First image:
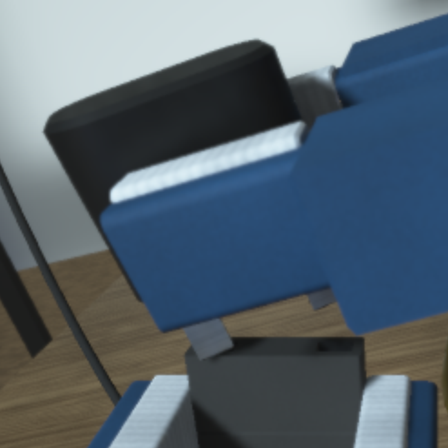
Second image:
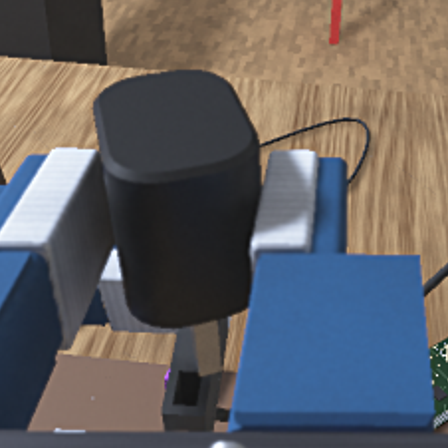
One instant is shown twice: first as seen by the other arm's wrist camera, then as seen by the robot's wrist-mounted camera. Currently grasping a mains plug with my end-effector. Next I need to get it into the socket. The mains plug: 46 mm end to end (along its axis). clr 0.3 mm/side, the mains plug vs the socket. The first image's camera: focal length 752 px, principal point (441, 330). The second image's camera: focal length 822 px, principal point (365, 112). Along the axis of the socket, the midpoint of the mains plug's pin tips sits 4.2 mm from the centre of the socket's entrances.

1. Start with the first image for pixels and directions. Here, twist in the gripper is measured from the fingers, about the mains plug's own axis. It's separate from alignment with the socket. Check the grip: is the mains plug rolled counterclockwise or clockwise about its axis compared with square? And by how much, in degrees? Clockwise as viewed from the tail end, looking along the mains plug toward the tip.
Counterclockwise, 21 degrees

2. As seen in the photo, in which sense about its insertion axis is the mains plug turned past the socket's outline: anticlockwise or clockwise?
anticlockwise

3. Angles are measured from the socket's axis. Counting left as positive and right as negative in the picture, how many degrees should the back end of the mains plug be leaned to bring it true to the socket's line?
-17°

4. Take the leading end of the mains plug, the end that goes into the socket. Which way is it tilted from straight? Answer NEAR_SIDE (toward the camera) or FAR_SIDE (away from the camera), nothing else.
FAR_SIDE

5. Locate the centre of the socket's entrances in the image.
(276, 346)

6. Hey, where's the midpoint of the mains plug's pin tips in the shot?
(273, 326)

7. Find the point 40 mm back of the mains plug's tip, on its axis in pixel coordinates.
(175, 116)

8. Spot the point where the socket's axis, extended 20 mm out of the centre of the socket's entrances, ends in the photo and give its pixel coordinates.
(266, 243)

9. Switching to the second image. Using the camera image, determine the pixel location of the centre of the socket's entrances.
(197, 335)

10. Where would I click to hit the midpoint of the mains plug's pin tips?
(196, 323)

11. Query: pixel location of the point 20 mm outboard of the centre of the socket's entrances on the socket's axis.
(193, 278)

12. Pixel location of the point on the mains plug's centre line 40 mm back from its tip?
(176, 146)

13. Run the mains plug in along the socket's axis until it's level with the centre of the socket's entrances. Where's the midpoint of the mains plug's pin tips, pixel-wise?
(197, 334)

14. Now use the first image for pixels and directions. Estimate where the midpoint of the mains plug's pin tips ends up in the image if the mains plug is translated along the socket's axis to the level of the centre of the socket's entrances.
(275, 346)

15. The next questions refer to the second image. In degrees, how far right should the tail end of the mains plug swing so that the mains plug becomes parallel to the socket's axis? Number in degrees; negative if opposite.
+2

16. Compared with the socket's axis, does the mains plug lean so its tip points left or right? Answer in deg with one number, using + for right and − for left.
+2
